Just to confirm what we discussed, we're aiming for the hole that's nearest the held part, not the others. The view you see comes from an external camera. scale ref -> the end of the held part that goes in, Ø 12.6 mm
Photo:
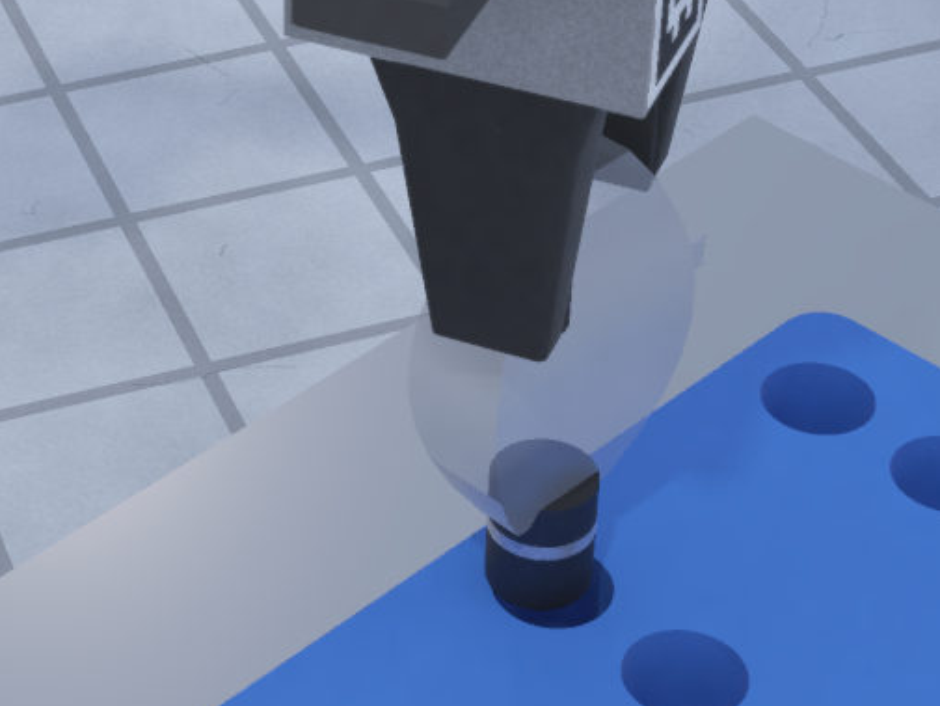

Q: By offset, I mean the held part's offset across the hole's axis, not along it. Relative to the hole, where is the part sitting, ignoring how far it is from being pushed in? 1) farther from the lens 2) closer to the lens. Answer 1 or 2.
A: 1

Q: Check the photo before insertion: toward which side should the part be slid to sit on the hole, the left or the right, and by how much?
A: The right, 2 mm
